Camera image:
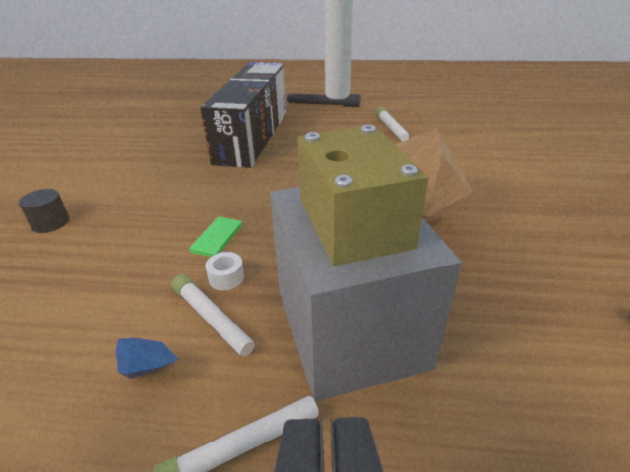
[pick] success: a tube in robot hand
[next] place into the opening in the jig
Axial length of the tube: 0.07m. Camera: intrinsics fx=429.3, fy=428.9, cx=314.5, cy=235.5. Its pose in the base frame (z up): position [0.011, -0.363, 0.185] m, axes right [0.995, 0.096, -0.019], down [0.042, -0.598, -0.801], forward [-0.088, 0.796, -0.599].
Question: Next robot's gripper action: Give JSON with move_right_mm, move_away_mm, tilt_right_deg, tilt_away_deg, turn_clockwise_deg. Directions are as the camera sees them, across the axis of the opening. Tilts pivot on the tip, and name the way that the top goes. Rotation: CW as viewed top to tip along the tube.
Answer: {"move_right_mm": 0.3, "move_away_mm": -0.6, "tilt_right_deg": 0, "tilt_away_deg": 0, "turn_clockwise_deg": 0}

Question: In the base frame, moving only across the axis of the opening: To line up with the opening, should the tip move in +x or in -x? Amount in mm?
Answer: +x, 0.4 mm

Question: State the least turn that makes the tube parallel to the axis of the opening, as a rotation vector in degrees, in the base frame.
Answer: [0, 0, 0]

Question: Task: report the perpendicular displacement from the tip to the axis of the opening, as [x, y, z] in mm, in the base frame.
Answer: [0.4, -0.6, 0.0]

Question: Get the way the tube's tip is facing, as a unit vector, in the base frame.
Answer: [0.00, 0.00, -1.00]
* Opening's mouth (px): x=337, y=155
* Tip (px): x=337, y=95
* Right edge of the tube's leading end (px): x=349, y=95
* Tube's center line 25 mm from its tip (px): x=338, y=23
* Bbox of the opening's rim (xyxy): [325, 150, 350, 160]
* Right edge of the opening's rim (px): x=350, y=155
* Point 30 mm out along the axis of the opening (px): x=338, y=81
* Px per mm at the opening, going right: 2.4
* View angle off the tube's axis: 71°
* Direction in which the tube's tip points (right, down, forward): [0.02, 0.80, 0.60]
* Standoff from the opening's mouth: 24.7 mm
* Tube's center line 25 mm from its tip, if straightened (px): x=338, y=23
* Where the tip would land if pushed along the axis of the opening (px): x=336, y=154
